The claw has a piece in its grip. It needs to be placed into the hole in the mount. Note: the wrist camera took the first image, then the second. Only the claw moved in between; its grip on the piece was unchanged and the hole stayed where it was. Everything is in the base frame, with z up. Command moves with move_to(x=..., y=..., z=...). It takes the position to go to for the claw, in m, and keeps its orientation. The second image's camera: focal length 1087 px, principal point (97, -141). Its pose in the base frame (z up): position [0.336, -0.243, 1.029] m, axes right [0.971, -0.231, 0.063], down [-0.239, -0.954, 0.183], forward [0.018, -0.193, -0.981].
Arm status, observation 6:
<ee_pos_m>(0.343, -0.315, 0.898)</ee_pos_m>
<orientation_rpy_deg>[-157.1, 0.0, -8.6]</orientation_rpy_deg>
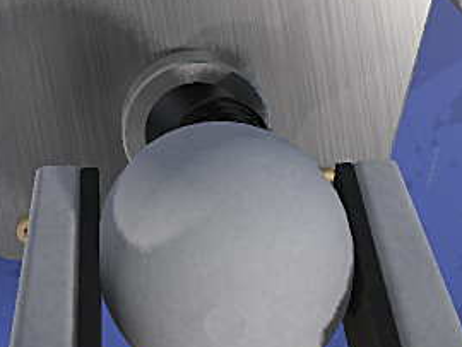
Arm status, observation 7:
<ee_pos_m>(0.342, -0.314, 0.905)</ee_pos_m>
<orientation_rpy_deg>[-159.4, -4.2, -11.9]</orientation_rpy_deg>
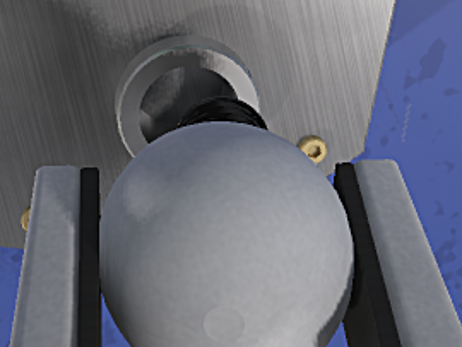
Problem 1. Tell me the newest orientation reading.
[-159.4, -4.2, -11.9]
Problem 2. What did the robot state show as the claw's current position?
(0.342, -0.314, 0.905)
